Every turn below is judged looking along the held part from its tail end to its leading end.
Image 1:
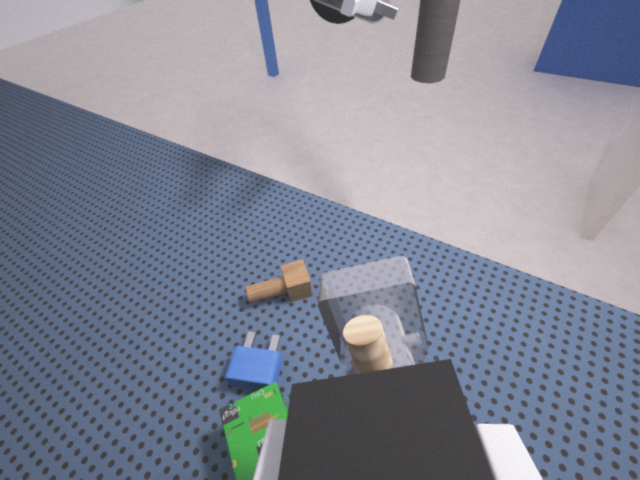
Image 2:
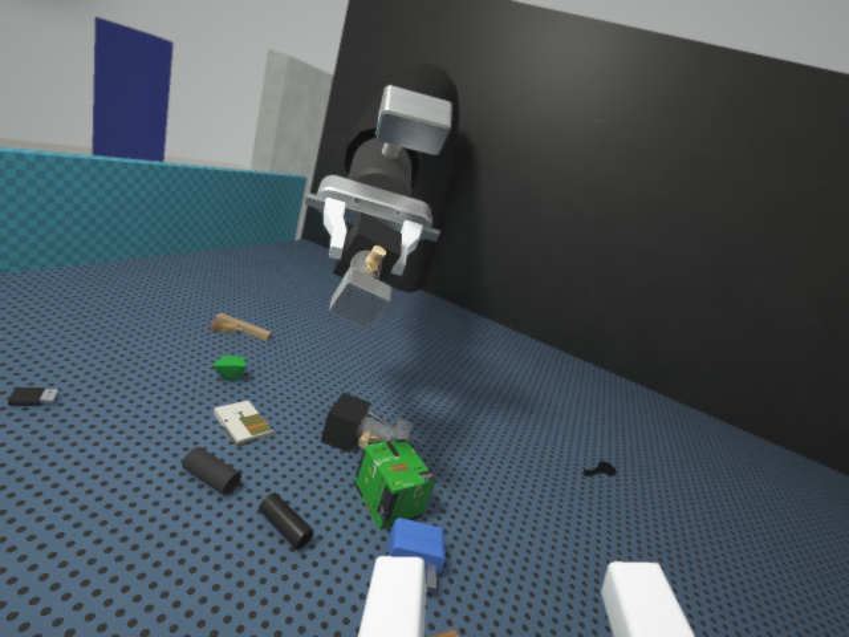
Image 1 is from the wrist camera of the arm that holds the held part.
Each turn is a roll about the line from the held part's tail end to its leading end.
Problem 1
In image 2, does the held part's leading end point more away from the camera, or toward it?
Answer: toward
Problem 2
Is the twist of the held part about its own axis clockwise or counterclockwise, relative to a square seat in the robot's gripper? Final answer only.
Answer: counterclockwise
